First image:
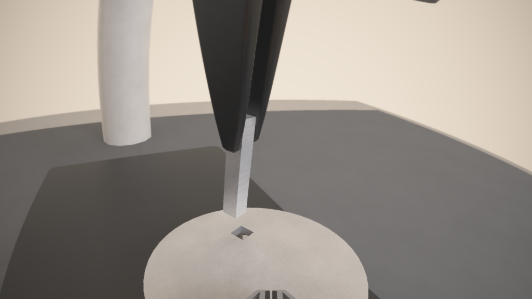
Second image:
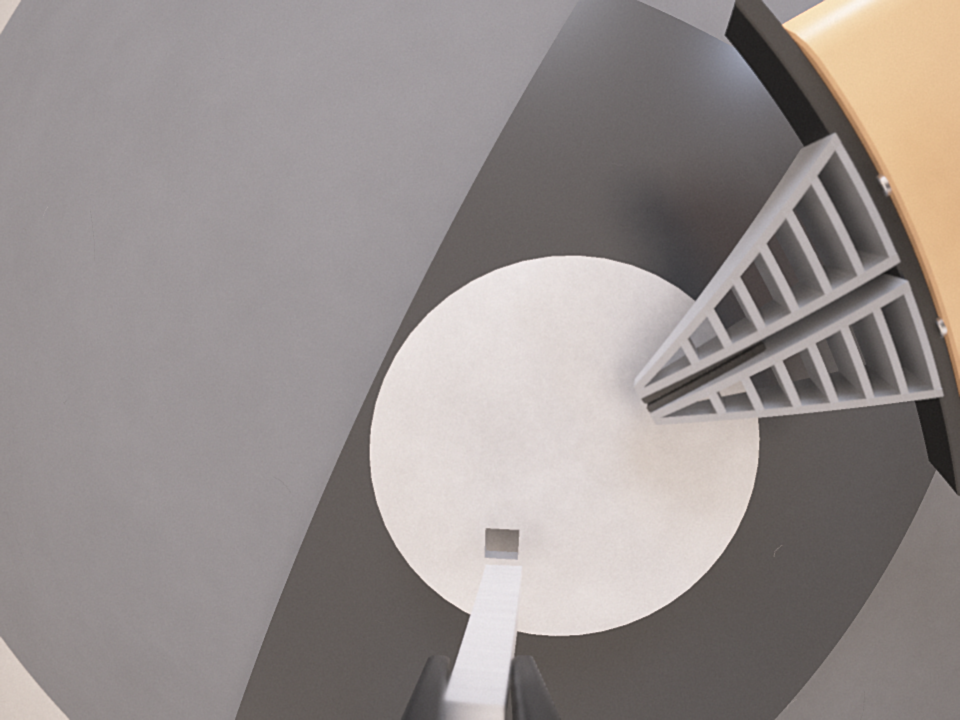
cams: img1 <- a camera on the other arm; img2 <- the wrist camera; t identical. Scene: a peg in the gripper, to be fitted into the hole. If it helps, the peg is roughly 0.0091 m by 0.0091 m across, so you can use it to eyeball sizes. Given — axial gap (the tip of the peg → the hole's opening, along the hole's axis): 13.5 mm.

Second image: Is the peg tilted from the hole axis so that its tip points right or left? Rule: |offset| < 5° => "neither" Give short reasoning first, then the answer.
Tip at [503, 581]
50 mm back along its center line: [477, 706]
If it were straight, that would be at [484, 716]
The difference has a component of 8.7 px left
At about 6.12 px/mm, that's 8.7 / 6.12 = 1.4 mm
Its tail end leans asin(1.4 / 50) = 2° that way, so its tip points right
Answer: neither
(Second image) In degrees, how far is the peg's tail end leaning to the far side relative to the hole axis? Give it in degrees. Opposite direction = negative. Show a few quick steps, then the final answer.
If it were straight, the peg would be seen about 29° from end-on
It's seen about 27° from end-on
Its tail end leans 29 - 27 = 2° to the near side, so its tip points to the far side
Answer: -2
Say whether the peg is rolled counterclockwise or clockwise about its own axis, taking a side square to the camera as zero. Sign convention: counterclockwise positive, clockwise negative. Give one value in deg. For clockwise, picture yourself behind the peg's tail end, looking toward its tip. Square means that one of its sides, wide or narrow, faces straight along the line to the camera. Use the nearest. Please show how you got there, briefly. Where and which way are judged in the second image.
Across its tip, its midline runs from [485, 580] to [521, 581]
Square to the camera, that would run from [486, 577] to [521, 583]
So it's rolled about 8° counterclockwise
Answer: 8
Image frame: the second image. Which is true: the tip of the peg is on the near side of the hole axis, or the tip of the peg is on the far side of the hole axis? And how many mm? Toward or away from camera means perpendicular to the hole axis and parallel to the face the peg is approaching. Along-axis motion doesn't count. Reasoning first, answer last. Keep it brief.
The second image: tip at [503, 581], hole at [501, 544]
The first image: tip at [234, 211], hole at [242, 232]
Let g be the gap along the axis, d the offset away from the second image's camera, and s the offset to the right in the second image
s ≈ 1.9 mm
In the second image it looks 9.6 mm out along the axis: 0.42 g + 0.91 d - 0.01 s = 9.6
In the first image it looks 11.5 mm out along the axis: 0.77 g + 0.44 d - 0.46 s = 11.5
Solving: g = 13.6 mm, d = 4.3 mm
Answer: far side, 4.3 mm
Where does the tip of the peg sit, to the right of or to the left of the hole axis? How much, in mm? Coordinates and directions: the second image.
right, 1.9 mm
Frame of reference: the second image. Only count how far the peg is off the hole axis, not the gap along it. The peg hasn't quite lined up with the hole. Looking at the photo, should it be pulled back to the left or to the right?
It should be pulled back to the left.
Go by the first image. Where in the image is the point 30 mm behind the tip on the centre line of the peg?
[238, 162]
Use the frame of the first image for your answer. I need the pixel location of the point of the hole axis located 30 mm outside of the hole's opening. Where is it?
[243, 187]
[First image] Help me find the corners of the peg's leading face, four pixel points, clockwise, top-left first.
[223, 211], [233, 205], [246, 211], [235, 218]
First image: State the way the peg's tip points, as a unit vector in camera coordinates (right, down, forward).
[-0.13, 0.92, 0.37]
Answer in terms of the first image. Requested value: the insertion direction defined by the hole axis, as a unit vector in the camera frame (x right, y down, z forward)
[-0.07, 0.93, 0.37]
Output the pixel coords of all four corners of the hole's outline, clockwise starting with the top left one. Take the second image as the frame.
[485, 527], [519, 529], [517, 559], [484, 557]
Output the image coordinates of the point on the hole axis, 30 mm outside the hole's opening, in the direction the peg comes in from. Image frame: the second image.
[493, 598]
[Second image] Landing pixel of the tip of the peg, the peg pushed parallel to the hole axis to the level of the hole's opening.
[506, 558]
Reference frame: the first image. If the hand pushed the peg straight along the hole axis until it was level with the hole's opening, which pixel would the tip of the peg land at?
[234, 230]
